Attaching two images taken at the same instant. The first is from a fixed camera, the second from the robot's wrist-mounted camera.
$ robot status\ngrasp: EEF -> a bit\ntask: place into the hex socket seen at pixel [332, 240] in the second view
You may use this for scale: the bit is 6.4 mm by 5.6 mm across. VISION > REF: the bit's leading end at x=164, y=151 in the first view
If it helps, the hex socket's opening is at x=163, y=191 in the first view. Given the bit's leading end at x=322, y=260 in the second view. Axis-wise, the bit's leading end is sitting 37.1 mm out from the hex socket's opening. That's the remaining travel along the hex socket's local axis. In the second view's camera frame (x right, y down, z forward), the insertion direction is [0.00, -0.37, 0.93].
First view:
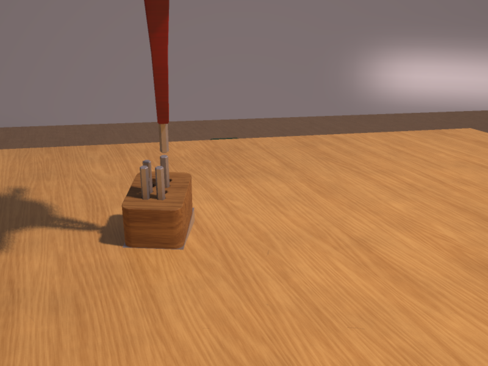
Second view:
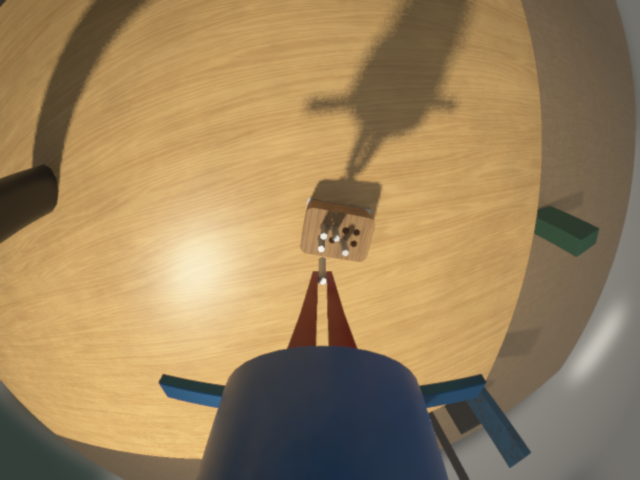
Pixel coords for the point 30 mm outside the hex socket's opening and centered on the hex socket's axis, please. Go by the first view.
x=161, y=155

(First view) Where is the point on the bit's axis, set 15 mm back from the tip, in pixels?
x=163, y=132

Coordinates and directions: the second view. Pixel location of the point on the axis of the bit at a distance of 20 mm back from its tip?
x=322, y=272

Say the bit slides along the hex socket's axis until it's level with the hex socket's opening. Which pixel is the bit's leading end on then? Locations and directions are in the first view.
x=166, y=197

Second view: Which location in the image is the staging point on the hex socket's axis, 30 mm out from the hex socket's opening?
x=333, y=253

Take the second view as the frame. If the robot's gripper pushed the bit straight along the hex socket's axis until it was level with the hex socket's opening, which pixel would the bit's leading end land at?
x=322, y=242

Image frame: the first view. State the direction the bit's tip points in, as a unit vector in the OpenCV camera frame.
[-0.01, 0.90, 0.44]

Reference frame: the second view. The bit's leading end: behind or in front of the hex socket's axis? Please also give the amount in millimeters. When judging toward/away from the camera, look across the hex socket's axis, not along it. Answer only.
2.1 mm behind

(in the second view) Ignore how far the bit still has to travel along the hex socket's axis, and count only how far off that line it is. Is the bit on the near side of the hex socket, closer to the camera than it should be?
No

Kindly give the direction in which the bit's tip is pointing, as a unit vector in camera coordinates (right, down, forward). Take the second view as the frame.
[0.00, -0.37, 0.93]

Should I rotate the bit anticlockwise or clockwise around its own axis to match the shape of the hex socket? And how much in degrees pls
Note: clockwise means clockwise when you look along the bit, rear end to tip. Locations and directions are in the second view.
Hard to tell from this view: probably between 28° clockwise and 5° anticlockwise. I'd look again from closer, or from another side.

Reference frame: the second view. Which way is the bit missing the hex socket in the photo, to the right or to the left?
It's missing it to the left.

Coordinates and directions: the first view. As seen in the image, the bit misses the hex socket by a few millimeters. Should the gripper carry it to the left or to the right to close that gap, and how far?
To the left, 2.5 mm

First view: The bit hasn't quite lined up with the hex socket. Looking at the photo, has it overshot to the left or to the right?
It has overshot to the right.
